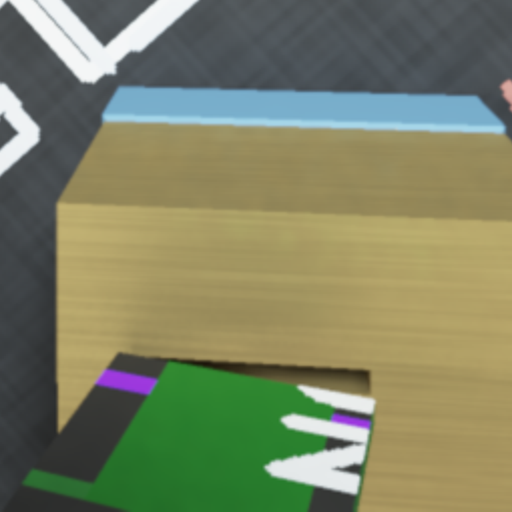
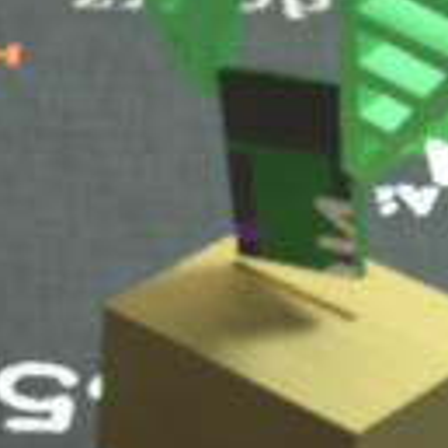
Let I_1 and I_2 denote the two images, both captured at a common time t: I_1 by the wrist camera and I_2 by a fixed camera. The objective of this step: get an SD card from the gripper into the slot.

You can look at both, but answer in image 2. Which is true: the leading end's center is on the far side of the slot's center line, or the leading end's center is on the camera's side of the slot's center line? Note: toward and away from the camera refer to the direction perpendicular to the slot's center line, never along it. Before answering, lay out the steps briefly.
Image 2: leading end at [300, 266], slot at [292, 290]
Image 1: leading end at [240, 384], slot at [240, 374]
Let g be the gap along the axis, d the offset away from image 2's camera, and s the offset to the right in image 2
s ≈ 0.8 mm
In image 2 it looks 3.8 mm out along the axis: 0.86 g + 0.51 d = 3.8
In image 1 it looks 0.8 mm out along the axis: 0.49 g - 0.7 d - 0.52 s = 0.8
Solving: g = 3.9 mm, d = 1.0 mm
So: far side
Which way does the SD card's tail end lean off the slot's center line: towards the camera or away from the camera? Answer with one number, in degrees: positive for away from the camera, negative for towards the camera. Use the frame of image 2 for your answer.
+7
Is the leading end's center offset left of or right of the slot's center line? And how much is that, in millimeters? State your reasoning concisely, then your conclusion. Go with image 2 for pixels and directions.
Leading end at [300, 266], slot at [292, 290]
Gap along the axis ≈ 3.9 mm
Pushed straight in, it lands at [298, 287]
Its miss has a component of 4.9 px right
Scale that way ≈ 6.42 px/mm
Offset = 4.9 / 6.42 = 0.8 mm
So: right, 0.8 mm
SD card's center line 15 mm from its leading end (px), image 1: [193, 489]
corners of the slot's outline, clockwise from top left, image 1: [115, 354], [370, 369], [370, 395], [115, 379]
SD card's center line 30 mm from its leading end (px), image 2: [282, 86]
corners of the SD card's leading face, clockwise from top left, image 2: [237, 256], [245, 252], [366, 276], [358, 281]
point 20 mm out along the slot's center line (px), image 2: [305, 179]
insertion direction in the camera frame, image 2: [0.04, 0.83, 0.56]
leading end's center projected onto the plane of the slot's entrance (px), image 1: [241, 362]
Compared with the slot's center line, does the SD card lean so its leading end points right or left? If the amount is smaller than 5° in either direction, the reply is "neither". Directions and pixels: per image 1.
right
